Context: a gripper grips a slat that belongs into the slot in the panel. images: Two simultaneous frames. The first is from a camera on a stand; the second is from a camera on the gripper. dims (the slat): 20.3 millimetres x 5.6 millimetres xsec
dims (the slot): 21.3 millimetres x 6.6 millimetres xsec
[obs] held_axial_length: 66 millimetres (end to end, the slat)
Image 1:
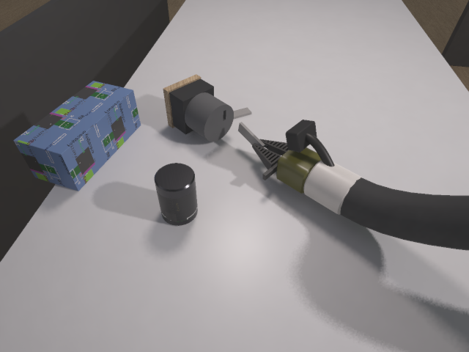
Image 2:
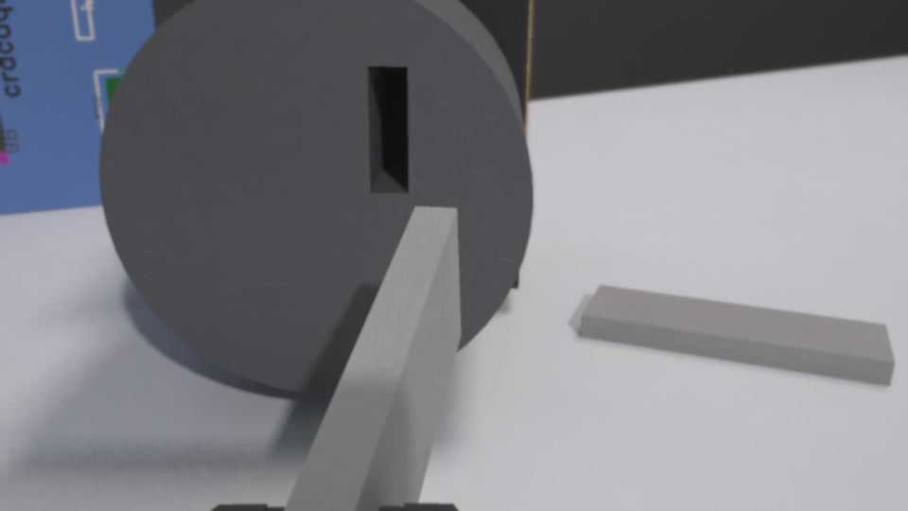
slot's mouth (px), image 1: (224, 115)
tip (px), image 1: (239, 126)
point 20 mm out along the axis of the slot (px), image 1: (232, 120)
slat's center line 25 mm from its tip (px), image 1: (248, 134)
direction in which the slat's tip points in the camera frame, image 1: [-0.61, -0.68, 0.41]
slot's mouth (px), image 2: (388, 131)
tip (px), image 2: (439, 272)
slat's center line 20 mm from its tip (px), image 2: (411, 356)
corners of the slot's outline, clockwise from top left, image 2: (367, 66), (407, 66), (408, 193), (370, 193)
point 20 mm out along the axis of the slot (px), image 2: (373, 159)
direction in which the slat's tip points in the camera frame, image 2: [0.15, -0.49, 0.86]
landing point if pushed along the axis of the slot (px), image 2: (449, 210)
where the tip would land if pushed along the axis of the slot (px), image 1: (228, 119)

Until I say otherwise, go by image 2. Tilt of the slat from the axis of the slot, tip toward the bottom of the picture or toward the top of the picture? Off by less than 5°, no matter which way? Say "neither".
up

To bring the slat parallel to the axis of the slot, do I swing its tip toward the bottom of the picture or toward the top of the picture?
down

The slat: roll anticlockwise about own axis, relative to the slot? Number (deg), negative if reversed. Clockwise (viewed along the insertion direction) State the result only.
1

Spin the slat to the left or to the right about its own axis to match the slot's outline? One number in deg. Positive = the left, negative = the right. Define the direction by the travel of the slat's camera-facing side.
-1

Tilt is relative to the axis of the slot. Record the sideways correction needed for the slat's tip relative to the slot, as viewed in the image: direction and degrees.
Left, 6°

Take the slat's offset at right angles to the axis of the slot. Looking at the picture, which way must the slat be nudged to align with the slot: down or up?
Up

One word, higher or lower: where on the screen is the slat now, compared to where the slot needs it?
lower

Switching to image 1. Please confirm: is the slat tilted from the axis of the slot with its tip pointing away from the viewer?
no

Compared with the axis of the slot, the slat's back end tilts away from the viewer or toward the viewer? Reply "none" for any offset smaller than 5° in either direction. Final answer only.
none
